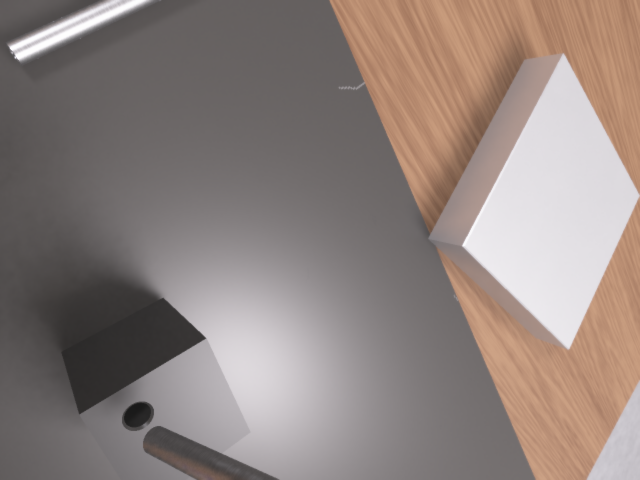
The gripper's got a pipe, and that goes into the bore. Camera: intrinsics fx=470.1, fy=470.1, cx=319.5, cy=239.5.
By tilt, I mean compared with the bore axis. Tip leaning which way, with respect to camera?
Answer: Away from the camera.

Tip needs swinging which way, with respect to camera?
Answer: Toward the camera.

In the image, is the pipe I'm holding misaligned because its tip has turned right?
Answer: No

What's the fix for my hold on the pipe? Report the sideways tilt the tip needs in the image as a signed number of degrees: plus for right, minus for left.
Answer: 19°
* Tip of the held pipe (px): (155, 440)
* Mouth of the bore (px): (138, 416)
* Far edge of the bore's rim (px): (143, 426)
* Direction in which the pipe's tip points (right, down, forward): [-0.77, 0.00, 0.63]
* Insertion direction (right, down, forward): [-0.55, -0.16, 0.82]
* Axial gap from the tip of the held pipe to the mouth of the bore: 13 mm
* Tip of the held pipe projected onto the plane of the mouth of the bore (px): (142, 414)
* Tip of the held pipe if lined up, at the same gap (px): (151, 441)
